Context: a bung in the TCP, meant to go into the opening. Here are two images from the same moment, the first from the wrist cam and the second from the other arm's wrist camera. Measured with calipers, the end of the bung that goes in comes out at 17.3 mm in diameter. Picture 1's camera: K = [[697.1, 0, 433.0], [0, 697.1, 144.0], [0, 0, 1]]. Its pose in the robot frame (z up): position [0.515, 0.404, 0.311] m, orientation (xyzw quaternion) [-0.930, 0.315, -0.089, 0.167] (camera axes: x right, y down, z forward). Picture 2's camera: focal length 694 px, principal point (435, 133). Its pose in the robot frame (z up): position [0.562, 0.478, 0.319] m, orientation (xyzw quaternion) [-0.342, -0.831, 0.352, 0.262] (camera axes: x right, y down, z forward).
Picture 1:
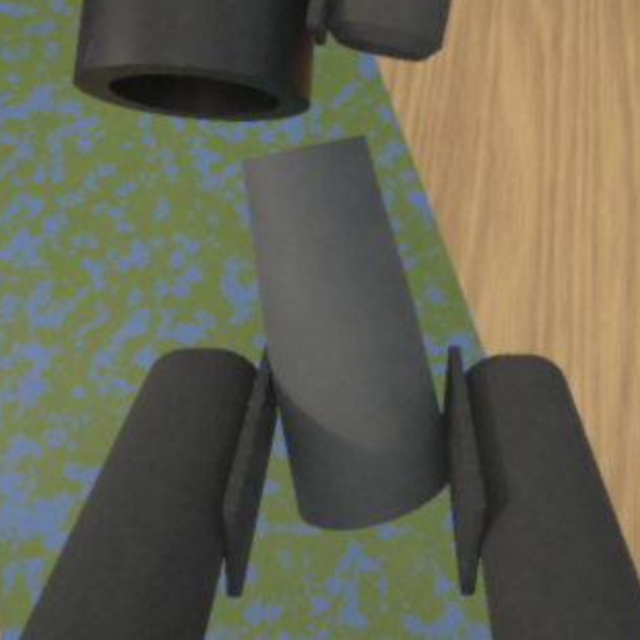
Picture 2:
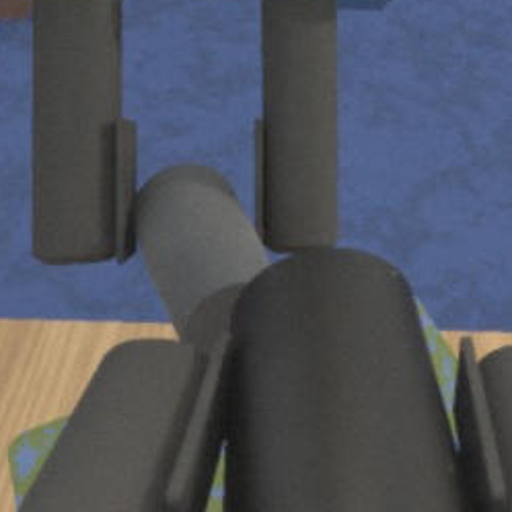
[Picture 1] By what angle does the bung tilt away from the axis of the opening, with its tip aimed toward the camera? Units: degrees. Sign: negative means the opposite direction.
7
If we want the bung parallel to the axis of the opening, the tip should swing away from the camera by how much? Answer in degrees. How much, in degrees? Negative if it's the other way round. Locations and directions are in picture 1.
7
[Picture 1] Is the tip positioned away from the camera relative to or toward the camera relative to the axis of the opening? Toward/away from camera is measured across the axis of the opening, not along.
away
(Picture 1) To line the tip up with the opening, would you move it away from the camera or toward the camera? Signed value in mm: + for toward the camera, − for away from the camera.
2.6
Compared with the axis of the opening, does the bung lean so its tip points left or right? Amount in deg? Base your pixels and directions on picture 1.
left, 16°
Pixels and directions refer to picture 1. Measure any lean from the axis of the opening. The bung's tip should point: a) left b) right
b
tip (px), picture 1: (304, 148)
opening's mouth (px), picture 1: (197, 97)
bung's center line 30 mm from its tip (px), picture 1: (358, 401)
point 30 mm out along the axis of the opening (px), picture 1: (170, 386)
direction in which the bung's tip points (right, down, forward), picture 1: [-0.21, -0.98, -0.01]
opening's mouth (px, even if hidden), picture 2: (325, 320)
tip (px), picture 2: (237, 329)
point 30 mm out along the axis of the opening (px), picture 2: (309, 193)
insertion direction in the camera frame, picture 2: [0.22, 0.48, -0.85]
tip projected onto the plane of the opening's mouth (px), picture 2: (237, 352)
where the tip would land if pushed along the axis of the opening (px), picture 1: (306, 112)
